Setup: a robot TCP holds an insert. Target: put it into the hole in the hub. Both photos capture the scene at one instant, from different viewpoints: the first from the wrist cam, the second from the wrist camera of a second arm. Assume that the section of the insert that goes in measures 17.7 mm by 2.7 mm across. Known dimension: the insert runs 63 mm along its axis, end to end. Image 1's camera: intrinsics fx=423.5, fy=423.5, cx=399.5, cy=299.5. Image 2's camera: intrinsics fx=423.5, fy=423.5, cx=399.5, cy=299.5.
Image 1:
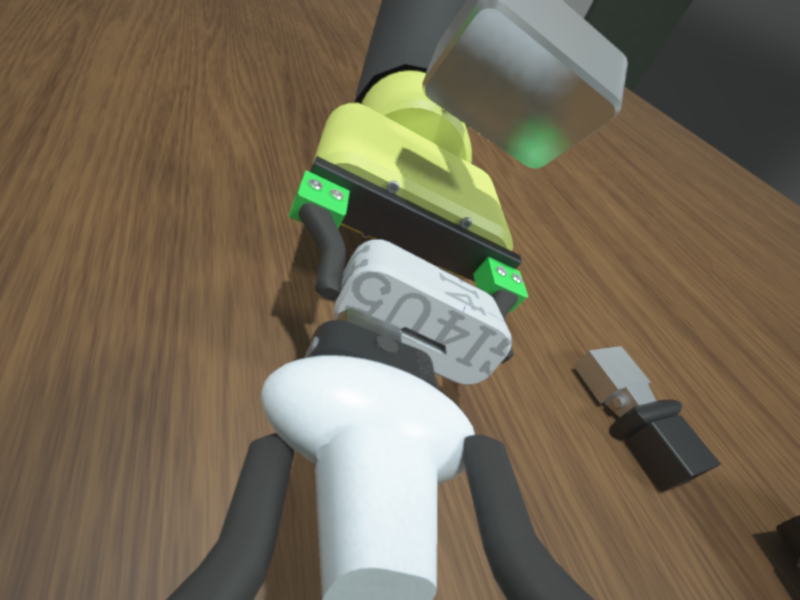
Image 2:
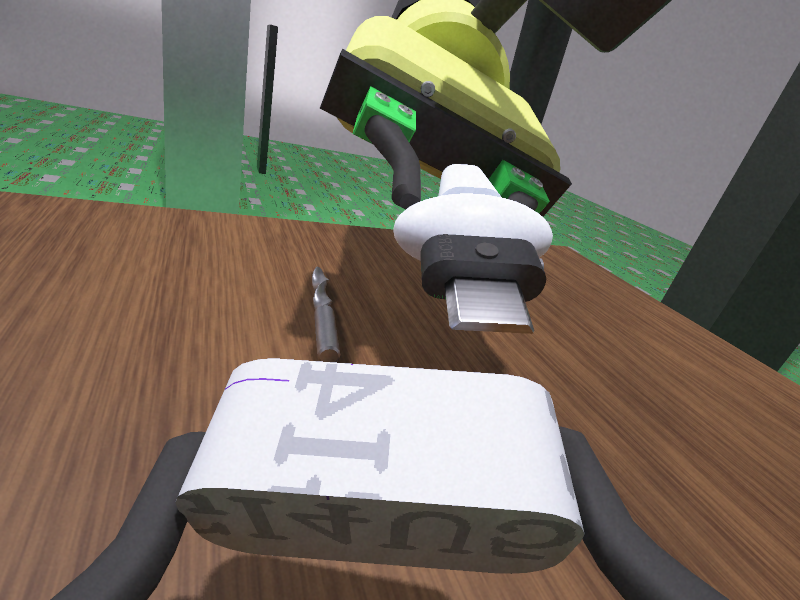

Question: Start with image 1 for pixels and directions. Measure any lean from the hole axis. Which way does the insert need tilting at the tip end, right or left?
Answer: Right
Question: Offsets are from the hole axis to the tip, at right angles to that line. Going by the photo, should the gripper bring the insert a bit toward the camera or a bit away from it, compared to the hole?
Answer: A bit away from the camera, 17.4 mm.
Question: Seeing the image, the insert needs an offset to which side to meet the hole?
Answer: The right
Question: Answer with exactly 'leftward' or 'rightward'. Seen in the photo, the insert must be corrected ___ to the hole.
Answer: rightward
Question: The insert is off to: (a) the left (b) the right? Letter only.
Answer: a
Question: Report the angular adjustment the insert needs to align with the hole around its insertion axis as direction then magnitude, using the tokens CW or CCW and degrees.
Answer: CW 2
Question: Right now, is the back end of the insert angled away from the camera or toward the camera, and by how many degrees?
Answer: Away from the camera, 2 degrees
